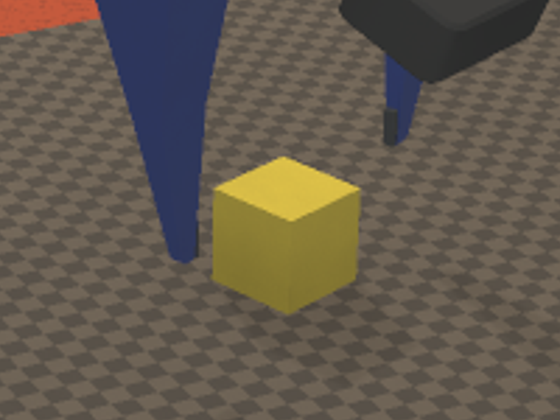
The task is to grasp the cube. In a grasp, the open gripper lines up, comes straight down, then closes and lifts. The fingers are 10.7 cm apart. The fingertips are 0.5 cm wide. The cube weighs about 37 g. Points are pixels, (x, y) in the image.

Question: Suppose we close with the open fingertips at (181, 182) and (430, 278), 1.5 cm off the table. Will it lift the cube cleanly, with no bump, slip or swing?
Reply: Yes
